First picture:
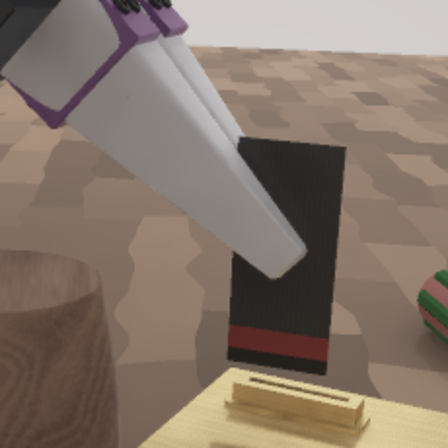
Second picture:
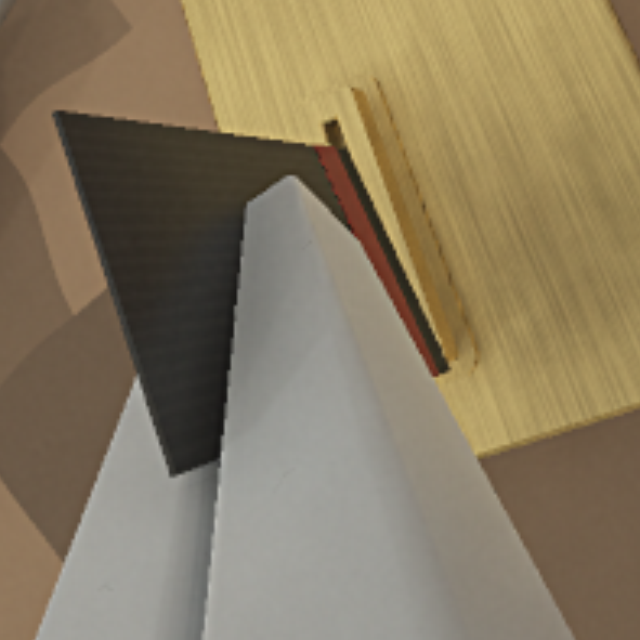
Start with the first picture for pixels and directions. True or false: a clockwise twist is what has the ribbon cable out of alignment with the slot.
False
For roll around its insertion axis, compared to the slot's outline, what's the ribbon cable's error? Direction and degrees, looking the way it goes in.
Counterclockwise 7°
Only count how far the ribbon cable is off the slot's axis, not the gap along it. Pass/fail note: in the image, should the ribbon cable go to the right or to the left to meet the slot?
To the right
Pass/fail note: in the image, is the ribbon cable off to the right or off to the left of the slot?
Off to the left
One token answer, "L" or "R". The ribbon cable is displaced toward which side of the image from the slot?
L
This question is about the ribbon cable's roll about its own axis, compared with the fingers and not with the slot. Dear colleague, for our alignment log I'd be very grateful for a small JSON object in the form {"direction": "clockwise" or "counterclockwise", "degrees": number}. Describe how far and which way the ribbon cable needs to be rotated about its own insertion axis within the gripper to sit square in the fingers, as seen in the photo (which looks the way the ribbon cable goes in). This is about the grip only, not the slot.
{"direction": "counterclockwise", "degrees": 4}
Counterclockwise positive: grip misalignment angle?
-4°
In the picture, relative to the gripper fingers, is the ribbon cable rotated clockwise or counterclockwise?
It's rotated clockwise.
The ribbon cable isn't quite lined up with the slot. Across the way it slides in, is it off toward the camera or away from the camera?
toward
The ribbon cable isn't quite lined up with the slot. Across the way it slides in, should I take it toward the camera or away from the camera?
away
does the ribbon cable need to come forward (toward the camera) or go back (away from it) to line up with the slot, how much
back, 3.1 mm
